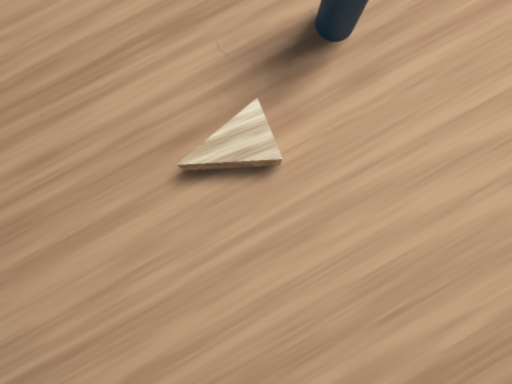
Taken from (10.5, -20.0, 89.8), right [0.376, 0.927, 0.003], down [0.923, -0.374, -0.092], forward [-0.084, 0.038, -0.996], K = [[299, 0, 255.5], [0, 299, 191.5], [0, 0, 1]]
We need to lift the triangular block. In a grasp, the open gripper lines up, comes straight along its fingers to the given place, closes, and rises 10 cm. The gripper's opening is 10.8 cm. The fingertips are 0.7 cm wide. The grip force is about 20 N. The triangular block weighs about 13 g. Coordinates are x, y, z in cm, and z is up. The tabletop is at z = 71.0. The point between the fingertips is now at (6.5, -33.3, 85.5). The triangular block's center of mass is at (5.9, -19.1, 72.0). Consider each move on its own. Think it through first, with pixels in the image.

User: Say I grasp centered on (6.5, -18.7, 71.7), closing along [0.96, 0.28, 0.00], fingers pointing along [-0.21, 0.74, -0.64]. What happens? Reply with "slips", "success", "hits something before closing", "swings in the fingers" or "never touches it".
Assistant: Open fingertips: (195, 84) and (304, 220)
Their height above the table: 0.7 cm
Way in: clear.
The fingers overlap it by 2.3 cm from their tips.
Width at the pads: 3.0 cm
Once gripped, the pads press on it about 20° from head-on.
Weight: about 13 g
Center of mass: (239, 144)
The pads can hold that.
Answer: success

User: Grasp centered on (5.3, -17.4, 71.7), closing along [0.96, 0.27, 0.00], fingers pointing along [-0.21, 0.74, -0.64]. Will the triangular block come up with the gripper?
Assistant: Open fingertips: (209, 60) and (316, 194)
Their height above the table: 0.7 cm
Way in: clear.
The fingers overlap it by 2.3 cm from their tips.
Width at the pads: 3.7 cm
Once gripped, the pads press on it head-on.
Weight: about 13 g
Center of mass: (239, 144)
The pads can hold that.
Answer: Yes

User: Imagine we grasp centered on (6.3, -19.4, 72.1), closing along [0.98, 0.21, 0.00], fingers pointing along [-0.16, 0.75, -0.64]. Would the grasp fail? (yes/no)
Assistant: Open fingertips: (188, 80) and (288, 226)
Their height above the table: 1.1 cm
Way in: clear.
The fingers overlap it by 1.8 cm from their tips.
Width at the pads: 2.4 cm
Once gripped, the pads press on it about 20° from head-on.
Weight: about 13 g
Center of mass: (239, 144)
The pads can hold that.
Answer: no
